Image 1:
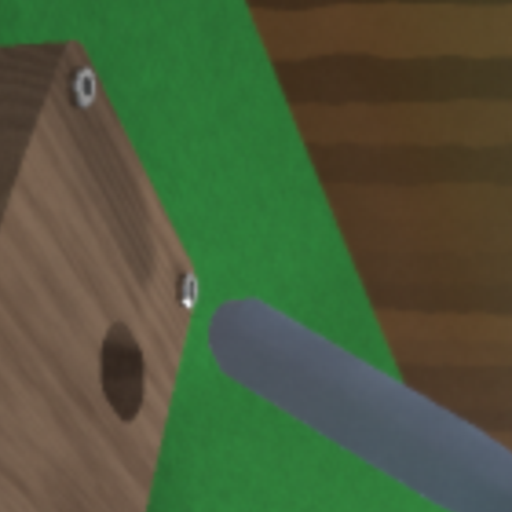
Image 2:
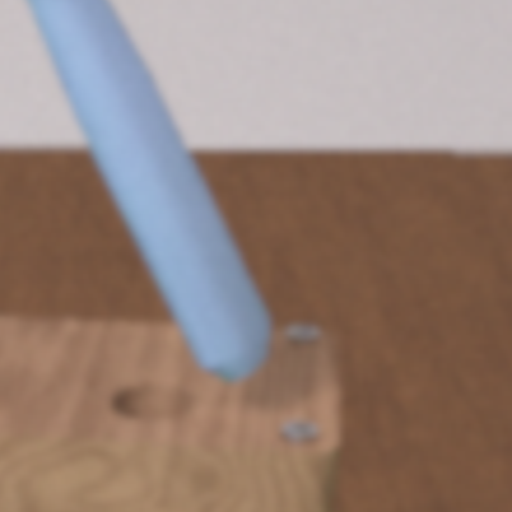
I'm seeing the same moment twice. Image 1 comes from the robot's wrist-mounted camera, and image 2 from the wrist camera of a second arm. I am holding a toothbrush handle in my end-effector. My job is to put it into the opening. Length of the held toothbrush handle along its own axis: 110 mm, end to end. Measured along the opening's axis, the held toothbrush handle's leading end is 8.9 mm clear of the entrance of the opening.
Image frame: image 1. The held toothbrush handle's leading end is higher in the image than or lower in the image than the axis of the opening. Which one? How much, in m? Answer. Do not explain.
0.0069 m higher

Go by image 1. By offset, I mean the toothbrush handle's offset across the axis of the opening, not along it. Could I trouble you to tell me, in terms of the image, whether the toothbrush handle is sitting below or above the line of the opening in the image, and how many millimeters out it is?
Above, 6.9 mm
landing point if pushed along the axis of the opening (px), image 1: (163, 323)
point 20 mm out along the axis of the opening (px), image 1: (259, 374)
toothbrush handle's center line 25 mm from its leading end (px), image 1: (355, 406)
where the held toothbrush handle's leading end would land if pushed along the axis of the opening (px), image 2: (241, 427)

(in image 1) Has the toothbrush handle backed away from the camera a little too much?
Yes

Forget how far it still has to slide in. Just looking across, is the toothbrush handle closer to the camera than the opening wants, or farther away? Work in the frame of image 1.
farther away

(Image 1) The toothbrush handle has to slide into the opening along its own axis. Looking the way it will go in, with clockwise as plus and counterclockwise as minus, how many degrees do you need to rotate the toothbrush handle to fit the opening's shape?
-29°

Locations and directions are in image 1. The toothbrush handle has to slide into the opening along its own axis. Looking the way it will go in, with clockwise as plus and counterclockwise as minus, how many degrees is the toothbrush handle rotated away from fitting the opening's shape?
+29°
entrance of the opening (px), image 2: (151, 402)
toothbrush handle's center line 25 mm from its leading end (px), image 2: (169, 210)
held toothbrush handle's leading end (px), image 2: (246, 366)
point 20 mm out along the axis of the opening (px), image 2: (159, 268)

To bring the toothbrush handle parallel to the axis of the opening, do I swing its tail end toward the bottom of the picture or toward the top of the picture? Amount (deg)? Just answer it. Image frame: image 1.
26 degrees up

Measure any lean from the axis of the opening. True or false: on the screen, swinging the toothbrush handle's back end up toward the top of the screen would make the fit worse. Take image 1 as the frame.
False
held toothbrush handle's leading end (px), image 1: (219, 324)
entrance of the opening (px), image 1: (123, 372)

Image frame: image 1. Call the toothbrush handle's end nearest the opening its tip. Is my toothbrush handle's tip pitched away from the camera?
Yes.

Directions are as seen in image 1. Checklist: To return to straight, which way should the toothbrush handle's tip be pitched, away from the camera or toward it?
The tip should be pitched 11° toward the camera.

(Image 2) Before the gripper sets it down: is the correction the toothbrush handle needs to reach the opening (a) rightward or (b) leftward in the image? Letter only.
b

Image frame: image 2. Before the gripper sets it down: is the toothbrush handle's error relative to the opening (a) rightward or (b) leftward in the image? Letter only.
a
